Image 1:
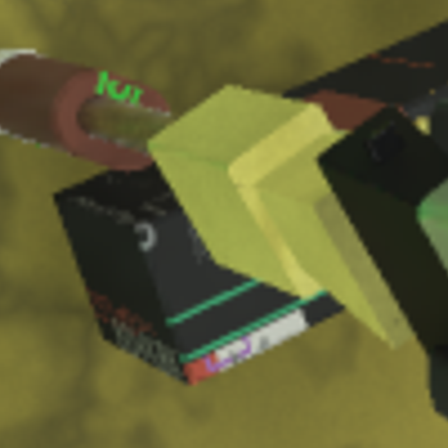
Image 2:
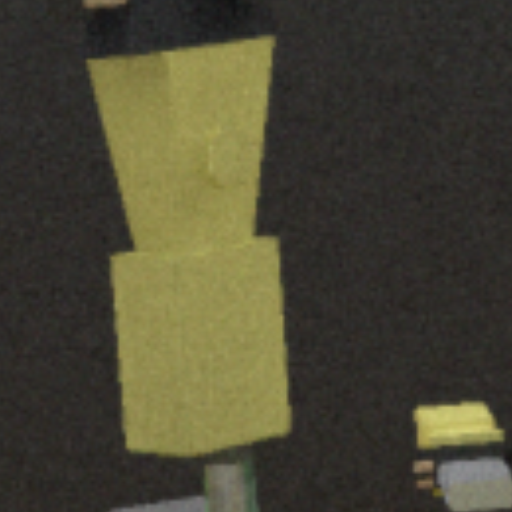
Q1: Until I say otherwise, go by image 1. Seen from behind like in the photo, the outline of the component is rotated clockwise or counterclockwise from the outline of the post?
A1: clockwise
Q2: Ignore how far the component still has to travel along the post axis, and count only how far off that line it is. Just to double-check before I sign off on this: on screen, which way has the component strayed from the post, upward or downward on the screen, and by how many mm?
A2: Downward, 1.8 mm
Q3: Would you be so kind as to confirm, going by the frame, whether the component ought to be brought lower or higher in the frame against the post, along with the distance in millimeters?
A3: Higher, 1.8 mm
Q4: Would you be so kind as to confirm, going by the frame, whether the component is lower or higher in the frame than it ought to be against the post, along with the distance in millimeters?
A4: Lower, 1.8 mm
